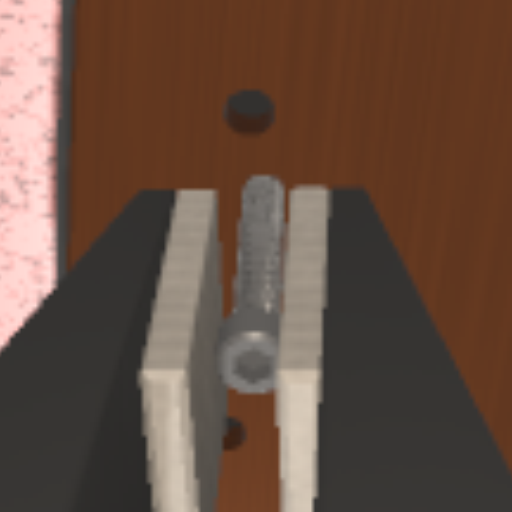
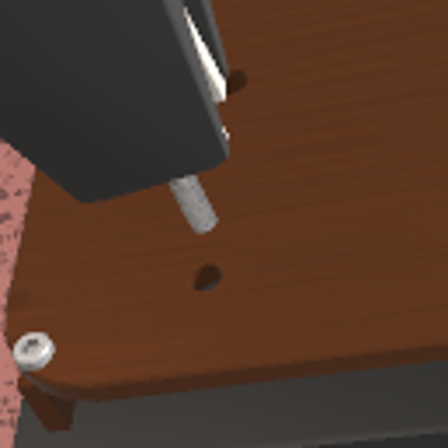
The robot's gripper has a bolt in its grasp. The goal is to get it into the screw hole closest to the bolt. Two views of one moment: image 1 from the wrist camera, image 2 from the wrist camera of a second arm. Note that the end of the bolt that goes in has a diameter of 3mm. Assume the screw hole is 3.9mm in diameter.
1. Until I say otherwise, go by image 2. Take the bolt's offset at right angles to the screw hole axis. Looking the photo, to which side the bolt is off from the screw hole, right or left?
Right
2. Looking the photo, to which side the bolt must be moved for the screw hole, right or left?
Left
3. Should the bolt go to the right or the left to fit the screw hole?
It should go to the left.
